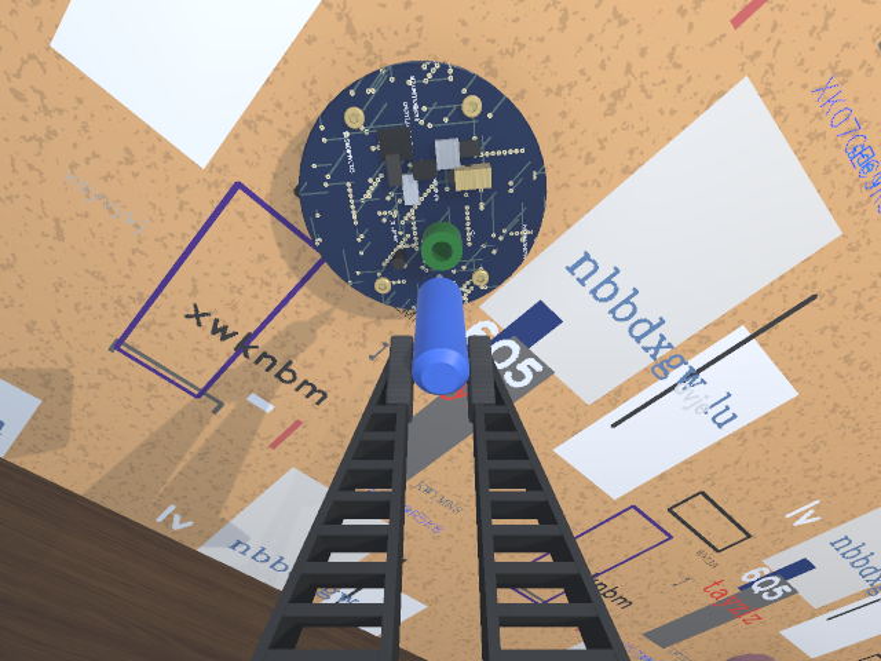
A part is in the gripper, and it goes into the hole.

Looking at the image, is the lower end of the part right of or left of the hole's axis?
Left
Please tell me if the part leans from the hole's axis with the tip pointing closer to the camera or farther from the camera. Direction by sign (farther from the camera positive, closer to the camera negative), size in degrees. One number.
1
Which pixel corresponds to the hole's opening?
(441, 251)
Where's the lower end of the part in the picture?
(439, 275)
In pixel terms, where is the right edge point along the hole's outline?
(452, 251)
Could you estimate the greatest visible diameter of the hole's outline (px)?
21
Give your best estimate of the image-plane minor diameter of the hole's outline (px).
20
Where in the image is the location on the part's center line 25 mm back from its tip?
(440, 317)
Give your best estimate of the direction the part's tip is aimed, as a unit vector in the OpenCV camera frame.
[-0.01, -0.51, 0.86]
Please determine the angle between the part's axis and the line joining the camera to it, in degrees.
24
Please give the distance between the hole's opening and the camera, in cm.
15.4 cm
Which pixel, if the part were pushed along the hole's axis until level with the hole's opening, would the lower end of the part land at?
(439, 252)
